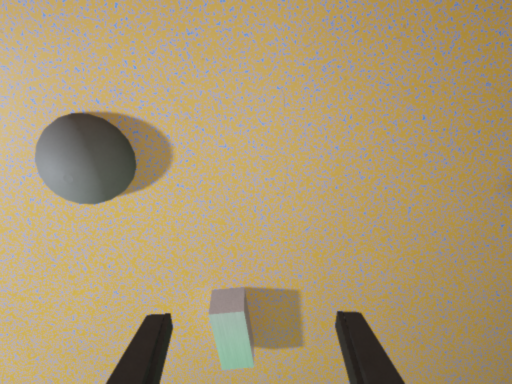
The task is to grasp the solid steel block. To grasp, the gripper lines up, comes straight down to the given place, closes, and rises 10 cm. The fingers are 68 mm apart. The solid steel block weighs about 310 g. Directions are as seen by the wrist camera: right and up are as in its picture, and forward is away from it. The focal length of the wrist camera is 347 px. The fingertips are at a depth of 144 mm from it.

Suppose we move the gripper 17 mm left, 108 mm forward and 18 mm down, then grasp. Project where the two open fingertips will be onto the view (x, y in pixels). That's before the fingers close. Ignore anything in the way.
(185, 289) and (278, 288)

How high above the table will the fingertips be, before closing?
14 mm

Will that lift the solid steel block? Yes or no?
No

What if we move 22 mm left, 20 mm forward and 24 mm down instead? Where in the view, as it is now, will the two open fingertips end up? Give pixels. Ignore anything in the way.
(135, 354) and (279, 352)

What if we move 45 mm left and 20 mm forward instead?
(87, 303) and (230, 301)
